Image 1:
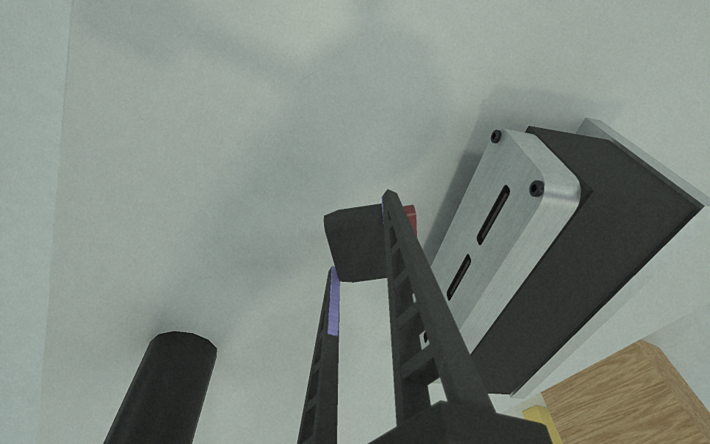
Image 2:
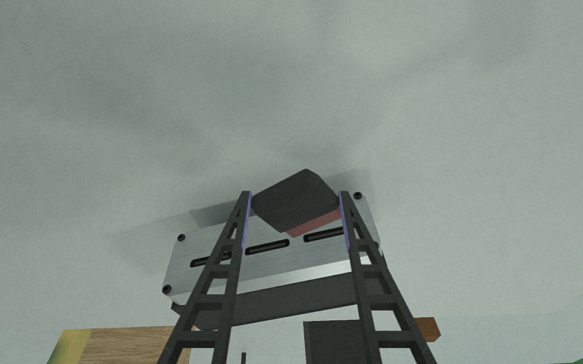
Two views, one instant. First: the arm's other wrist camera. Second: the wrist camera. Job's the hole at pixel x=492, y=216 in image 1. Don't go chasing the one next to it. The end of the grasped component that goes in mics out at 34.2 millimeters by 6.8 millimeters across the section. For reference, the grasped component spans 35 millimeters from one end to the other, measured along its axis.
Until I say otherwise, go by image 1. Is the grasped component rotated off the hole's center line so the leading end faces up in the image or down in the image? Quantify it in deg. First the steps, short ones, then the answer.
Leading end at (415, 238)
30 mm back along its center line: (344, 248)
If it were straight, that would be at (344, 230)
The difference has a component of 19.6 px down in the image
At about 2.44 px/mm, that's 19.6 / 2.44 = 8.0 mm
Its back end leans asin(8.0 / 30) = 15° that way, so its leading end points up in the image
Answer: 15° up

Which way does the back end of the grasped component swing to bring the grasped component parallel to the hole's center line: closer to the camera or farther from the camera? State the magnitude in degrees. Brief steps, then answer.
If it were straight, the grasped component would be seen about 72° from end-on
It's seen about 84° from end-on
Its back end leans 84 - 72 = 12° farther from the camera, so its leading end points closer to the camera
Answer: 12° closer

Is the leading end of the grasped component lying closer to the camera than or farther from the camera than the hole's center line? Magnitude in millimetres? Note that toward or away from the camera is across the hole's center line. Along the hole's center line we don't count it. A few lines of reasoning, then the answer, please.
Image 1: leading end at (415, 238), hole at (492, 216)
Image 2: leading end at (316, 223), hole at (326, 233)
Let g be the gap along the axis, d the offset away from image 1's camera, and s the offset downward in image 1
s ≈ 14.0 mm
In image 1 it looks 27.7 mm out along the axis: 0.87 g + 0.49 d - 0.02 s = 27.7
In image 2 it looks -3.3 mm across the axis (right is positive): -0.5 d - 0.87 s = -3.3
Solving: g = 42.2 mm, d = -17.8 mm
Answer: 17.8 mm closer

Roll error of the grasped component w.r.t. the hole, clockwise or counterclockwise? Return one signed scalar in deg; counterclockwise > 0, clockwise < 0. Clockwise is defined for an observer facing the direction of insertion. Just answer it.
-3

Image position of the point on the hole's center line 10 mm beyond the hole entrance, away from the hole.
(472, 213)

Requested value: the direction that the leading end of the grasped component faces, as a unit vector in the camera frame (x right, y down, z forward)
[0.99, -0.14, -0.05]

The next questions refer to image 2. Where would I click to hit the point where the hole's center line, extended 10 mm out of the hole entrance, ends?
(323, 225)

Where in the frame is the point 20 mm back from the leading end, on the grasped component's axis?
(296, 204)

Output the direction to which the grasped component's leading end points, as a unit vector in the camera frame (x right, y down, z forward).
[0.58, 0.57, 0.58]

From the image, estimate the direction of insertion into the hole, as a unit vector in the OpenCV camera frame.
[0.28, 0.70, 0.65]

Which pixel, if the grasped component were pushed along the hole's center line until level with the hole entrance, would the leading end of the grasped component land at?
(331, 262)

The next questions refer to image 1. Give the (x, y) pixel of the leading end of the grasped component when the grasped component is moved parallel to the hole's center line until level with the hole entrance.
(509, 249)
